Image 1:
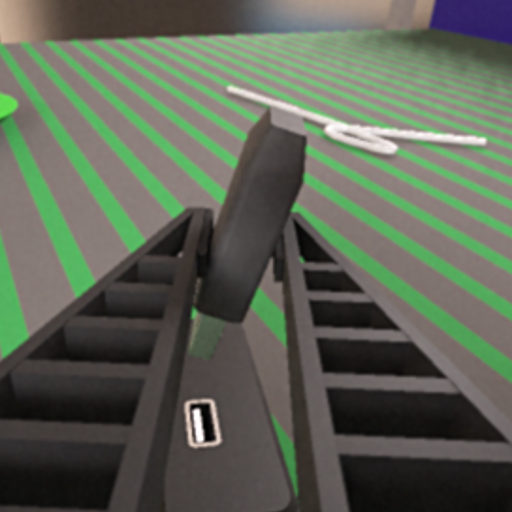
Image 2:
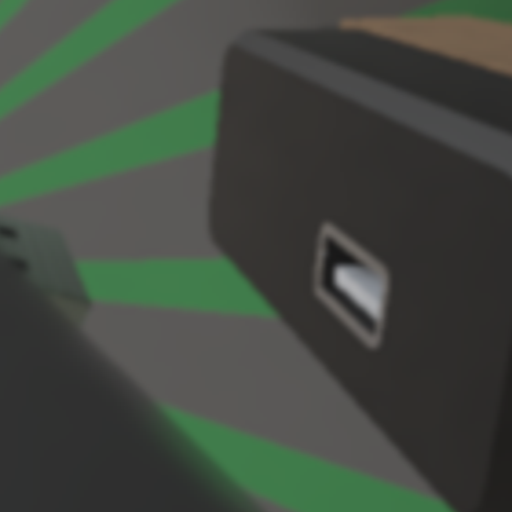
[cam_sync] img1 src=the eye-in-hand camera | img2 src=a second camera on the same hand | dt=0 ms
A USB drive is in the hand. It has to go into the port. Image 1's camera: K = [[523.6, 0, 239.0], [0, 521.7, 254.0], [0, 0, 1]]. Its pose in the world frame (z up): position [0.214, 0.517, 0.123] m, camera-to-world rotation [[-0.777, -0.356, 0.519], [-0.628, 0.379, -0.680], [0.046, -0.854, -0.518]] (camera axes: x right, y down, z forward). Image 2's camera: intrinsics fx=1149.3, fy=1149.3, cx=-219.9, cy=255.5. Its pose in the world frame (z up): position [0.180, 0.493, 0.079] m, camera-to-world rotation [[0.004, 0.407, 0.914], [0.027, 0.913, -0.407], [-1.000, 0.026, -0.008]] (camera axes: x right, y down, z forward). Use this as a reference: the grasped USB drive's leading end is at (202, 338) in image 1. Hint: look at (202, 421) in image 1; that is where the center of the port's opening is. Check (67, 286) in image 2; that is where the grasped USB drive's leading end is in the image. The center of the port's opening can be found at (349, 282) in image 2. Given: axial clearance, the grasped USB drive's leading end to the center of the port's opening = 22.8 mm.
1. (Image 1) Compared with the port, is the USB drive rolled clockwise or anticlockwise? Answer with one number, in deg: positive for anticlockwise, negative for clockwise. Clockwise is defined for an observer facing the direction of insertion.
-11

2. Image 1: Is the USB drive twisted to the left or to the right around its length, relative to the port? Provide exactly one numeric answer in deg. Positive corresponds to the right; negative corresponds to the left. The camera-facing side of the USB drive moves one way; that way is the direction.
-11

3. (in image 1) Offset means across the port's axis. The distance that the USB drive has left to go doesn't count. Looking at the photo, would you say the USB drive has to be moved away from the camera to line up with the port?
Yes

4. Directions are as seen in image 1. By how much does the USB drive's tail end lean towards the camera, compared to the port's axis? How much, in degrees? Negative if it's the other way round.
6
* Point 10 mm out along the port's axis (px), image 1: (202, 385)
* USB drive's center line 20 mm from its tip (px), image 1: (234, 255)
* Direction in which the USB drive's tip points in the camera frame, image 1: [-0.32, 0.82, 0.47]
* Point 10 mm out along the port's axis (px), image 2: (223, 281)
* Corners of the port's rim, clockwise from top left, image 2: (325, 231), (384, 278), (375, 339), (318, 286)
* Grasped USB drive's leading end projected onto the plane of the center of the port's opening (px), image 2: (355, 289)
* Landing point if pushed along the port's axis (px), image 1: (202, 426)

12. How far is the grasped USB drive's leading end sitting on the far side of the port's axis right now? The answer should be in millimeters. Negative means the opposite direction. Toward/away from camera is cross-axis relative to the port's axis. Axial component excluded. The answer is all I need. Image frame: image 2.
-1

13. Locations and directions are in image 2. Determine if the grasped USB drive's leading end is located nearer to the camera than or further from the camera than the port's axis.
Nearer
